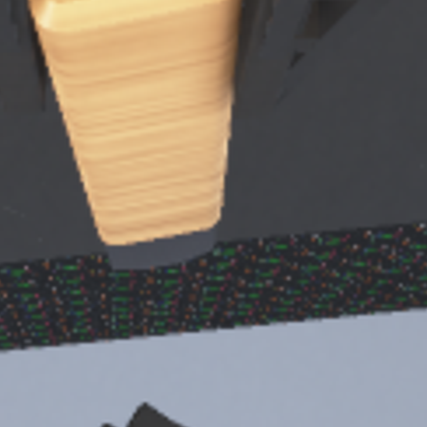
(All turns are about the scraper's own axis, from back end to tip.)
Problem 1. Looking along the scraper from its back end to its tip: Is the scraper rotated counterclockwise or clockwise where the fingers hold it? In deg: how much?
counterclockwise, 11°

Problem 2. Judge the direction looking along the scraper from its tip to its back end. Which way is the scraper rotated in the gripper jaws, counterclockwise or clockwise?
clockwise

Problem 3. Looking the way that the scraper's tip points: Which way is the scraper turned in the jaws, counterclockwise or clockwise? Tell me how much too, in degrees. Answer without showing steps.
counterclockwise, 11°

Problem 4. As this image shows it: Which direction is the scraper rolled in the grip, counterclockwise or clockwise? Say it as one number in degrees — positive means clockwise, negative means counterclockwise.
-11
